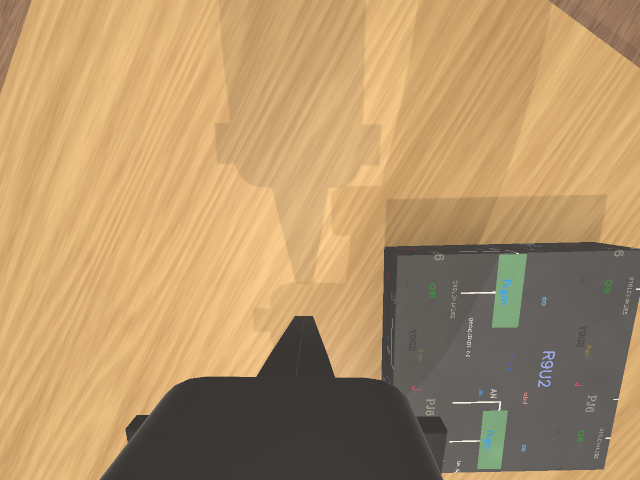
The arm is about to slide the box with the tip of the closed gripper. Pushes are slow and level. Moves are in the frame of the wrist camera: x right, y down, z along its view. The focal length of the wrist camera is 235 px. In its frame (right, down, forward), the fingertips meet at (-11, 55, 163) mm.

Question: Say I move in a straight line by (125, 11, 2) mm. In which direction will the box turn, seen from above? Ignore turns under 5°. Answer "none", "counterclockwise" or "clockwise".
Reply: clockwise

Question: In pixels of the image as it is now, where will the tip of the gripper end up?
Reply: (481, 333)

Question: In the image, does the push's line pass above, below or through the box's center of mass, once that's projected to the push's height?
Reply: Above it

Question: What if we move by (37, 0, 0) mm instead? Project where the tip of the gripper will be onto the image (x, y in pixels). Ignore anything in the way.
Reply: (357, 318)

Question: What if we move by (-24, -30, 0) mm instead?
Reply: (270, 275)

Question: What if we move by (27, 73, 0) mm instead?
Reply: (342, 423)
